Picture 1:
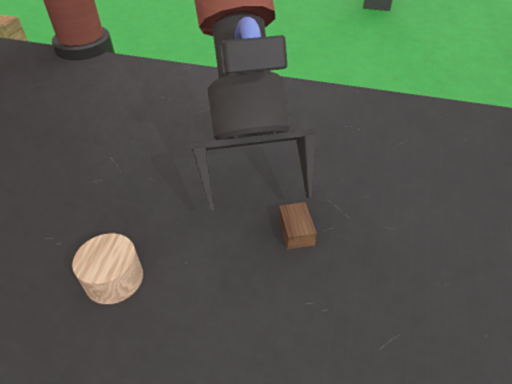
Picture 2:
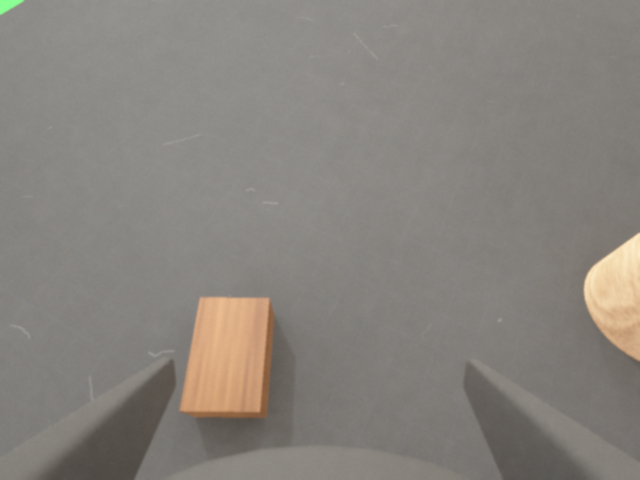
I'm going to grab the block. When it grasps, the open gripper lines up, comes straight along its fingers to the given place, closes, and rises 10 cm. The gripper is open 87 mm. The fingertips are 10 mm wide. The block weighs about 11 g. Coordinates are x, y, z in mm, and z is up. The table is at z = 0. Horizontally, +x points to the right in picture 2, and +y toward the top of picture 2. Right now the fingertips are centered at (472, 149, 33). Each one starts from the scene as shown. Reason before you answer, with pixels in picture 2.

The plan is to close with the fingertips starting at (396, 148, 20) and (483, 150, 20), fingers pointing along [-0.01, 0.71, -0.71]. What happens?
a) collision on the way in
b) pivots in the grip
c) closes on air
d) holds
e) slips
Open fingertips: (88, 385) and (351, 379)
Their height above the table: 20 mm
Way in: clear.
The fingers overlap it by 3 mm from their tips.
Width at the pads: 25 mm
Once gripped, the pads press on it head-on.
Weight: about 11 g
Center of mass: (232, 356)
The pads can hold that.
Answer: d

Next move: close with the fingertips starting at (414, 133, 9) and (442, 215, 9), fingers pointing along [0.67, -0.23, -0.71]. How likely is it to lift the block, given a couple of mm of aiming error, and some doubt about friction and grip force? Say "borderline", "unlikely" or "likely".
Open fingertips: (146, 439) and (252, 230)
Their height above the table: 9 mm
Way in: clear.
The fingers overlap it by 8 mm from their tips.
They only catch its edge, so the first finger pushes it aside.
Answer: unlikely

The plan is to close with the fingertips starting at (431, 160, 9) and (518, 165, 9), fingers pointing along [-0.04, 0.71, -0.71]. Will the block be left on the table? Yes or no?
Open fingertips: (208, 357) and (441, 344)
Their height above the table: 9 mm
Way in: a finger hits the block at (189, 401).
Answer: Yes

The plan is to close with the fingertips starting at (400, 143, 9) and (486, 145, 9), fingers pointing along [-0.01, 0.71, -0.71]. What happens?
Open fingertips: (111, 407) and (360, 401)
Their height above the table: 9 mm
Way in: clear.
The fingers overlap it by 9 mm from their tips.
Width at the pads: 25 mm
Once gripped, the pads press on it head-on.
Weight: about 11 g
Center of mass: (232, 356)
The pads can hold that.
Answer: It's held firmly, and lifts cleanly.

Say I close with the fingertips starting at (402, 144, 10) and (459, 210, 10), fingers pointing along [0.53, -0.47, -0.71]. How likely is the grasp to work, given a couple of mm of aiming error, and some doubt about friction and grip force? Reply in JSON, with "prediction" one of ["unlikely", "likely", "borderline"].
Open fingertips: (118, 403) and (290, 240)
Their height above the table: 10 mm
Way in: clear.
The fingers overlap it by 9 mm from their tips.
They meet a corner or a slope.
That's too steep for friction to hold.
Answer: {"prediction": "unlikely"}
